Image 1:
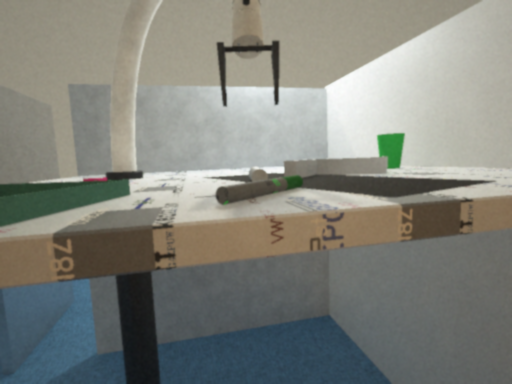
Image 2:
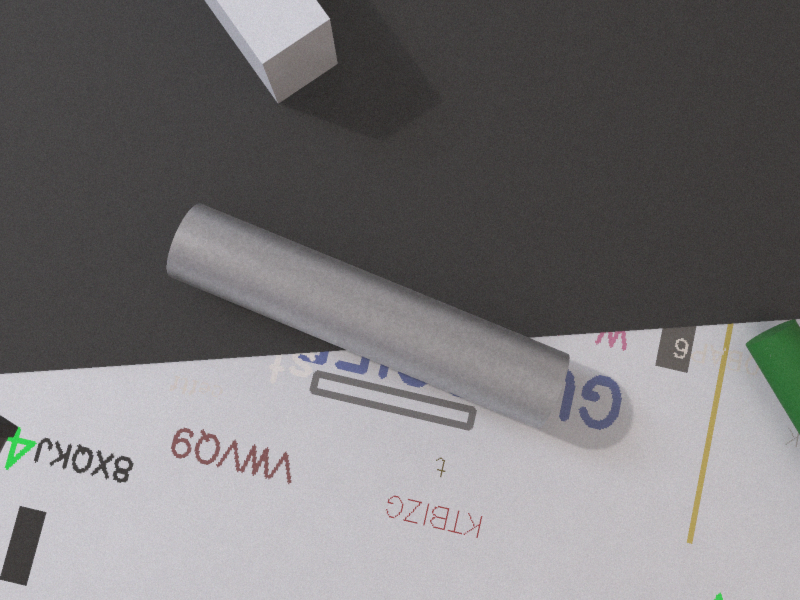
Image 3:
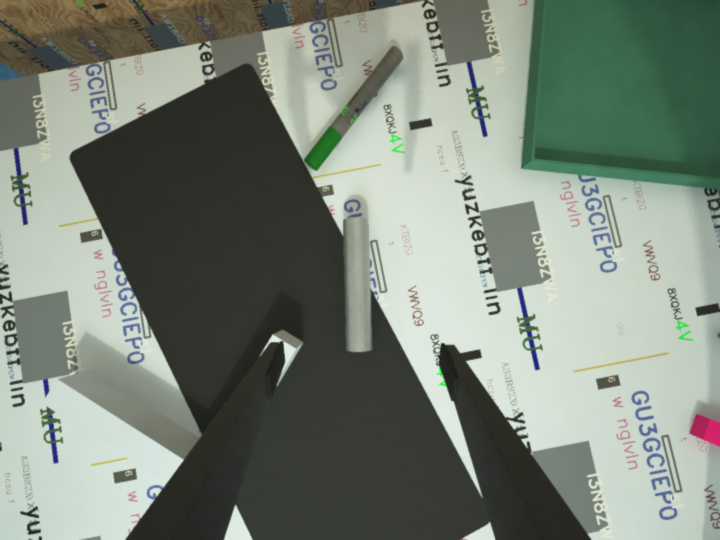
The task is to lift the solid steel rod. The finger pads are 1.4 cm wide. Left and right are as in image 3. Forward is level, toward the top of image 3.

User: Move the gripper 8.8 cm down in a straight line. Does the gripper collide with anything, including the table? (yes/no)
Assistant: no
